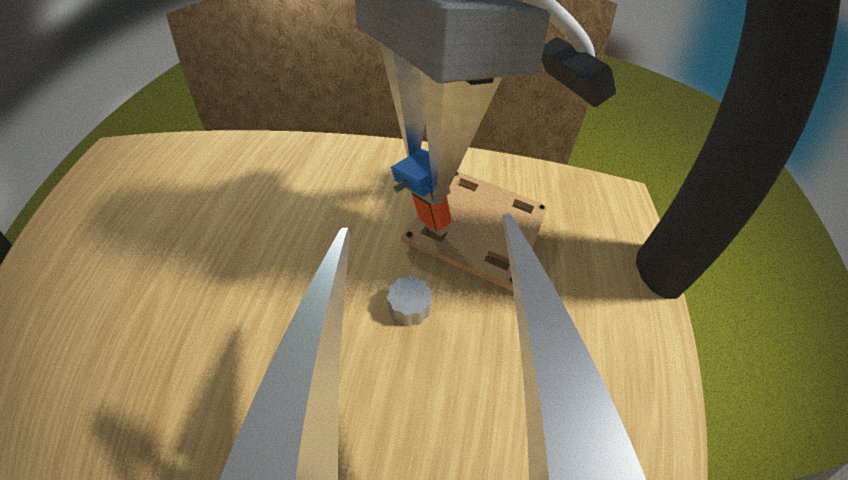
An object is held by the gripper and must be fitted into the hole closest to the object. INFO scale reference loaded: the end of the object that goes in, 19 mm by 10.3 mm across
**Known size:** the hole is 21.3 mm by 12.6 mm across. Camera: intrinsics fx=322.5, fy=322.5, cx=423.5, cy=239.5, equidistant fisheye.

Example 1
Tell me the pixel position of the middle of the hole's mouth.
[433, 232]
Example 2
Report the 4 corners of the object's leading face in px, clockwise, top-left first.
[426, 227], [435, 221], [448, 230], [440, 236]
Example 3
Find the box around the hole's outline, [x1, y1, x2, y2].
[419, 223, 447, 242]
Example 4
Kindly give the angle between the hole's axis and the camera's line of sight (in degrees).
40°
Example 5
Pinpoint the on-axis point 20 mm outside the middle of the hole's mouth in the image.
[435, 217]
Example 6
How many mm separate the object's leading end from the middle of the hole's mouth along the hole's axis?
6 mm
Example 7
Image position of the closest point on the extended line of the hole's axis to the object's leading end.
[434, 228]
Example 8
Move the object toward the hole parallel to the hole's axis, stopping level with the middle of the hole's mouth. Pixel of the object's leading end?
[437, 233]
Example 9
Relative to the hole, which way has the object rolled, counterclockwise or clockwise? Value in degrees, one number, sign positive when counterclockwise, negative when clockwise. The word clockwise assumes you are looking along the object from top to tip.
-22
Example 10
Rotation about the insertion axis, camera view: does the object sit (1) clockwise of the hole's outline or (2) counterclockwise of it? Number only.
1
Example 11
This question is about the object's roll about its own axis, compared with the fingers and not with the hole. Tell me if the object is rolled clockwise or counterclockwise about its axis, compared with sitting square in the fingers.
Counterclockwise
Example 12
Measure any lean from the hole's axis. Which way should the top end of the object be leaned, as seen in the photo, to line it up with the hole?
Right
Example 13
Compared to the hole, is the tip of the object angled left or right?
Right.
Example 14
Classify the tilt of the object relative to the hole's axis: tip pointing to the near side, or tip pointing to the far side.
Near side
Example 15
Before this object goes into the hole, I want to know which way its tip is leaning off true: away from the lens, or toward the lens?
Toward the lens
